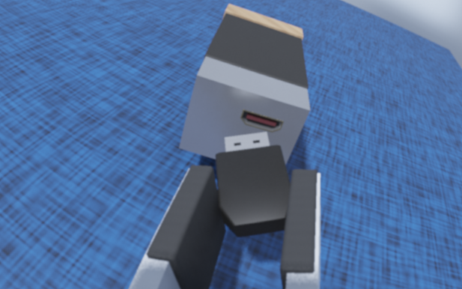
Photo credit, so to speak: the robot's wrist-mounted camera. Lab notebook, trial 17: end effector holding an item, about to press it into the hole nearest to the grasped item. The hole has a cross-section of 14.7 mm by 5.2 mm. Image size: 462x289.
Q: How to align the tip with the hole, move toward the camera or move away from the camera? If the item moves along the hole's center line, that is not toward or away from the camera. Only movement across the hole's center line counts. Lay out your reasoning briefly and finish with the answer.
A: Tip at (246, 139), hole at (261, 122)
Gap along the axis ≈ 13.9 mm
Pushed straight in, it lands at (249, 116)
Its miss has a component of 3.9 px toward the camera
Scale that way ≈ 2.28 px/mm
Offset = 3.9 / 2.28 = 1.7 mm
So: Away
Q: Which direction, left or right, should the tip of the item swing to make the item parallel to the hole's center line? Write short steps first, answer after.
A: Tip at (246, 139)
30 mm back along its center line: (258, 211)
If it were straight, that would be at (239, 204)
The difference has a component of 19.6 px right
At about 3.7 px/mm, that's 19.6 / 3.7 = 5.3 mm
Its rear end leans asin(5.3 / 30) = 10° that way, so its tip points left
So: Right
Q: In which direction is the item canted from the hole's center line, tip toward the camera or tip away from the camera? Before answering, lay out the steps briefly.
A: Tip at (246, 139)
30 mm back along its center line: (258, 211)
If it were straight, that would be at (239, 204)
The difference has a component of 7.1 px away from the camera
At about 2.47 px/mm, that's 7.1 / 2.47 = 2.9 mm
Its rear end leans asin(2.9 / 30) = 6° that way, so its tip points toward the camera
So: Toward
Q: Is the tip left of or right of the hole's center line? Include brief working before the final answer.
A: Tip at (246, 139), hole at (261, 122)
Gap along the axis ≈ 13.9 mm
Pushed straight in, it lands at (249, 116)
Its miss has a component of 12.5 px left
Scale that way ≈ 2.73 px/mm
Offset = 12.5 / 2.73 = 4.6 mm
So: Left
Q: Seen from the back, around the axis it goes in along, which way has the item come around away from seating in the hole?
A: Counterclockwise
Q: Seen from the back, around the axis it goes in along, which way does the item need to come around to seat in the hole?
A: Clockwise
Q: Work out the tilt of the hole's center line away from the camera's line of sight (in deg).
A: 33°
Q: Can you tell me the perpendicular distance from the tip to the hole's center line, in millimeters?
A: 4.9 mm
